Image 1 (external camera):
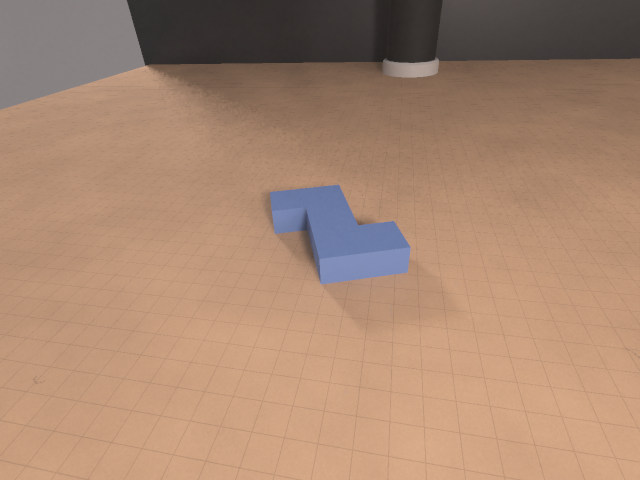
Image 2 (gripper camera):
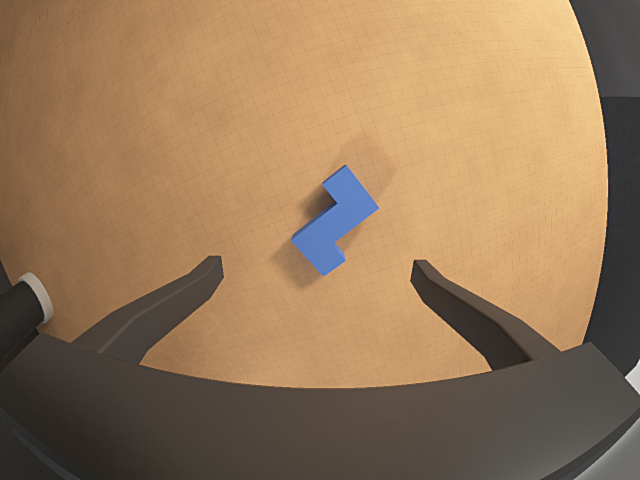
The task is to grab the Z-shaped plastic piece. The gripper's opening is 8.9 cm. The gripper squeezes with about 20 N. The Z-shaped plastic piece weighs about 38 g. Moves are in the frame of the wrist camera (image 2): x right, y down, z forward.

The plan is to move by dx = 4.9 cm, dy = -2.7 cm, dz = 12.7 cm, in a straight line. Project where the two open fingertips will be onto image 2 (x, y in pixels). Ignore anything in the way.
[323, 224] and [416, 226]

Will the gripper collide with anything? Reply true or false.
true
